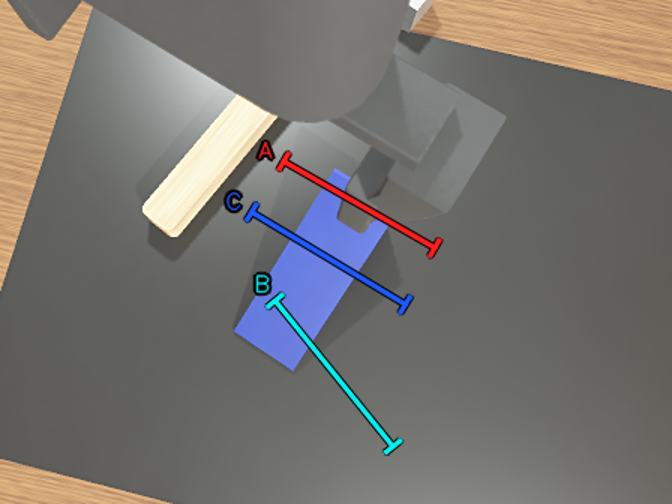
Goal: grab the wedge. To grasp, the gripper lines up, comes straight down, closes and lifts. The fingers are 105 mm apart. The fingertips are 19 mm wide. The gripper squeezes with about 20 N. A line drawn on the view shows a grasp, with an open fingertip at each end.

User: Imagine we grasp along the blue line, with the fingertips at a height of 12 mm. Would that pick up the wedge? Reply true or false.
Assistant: true
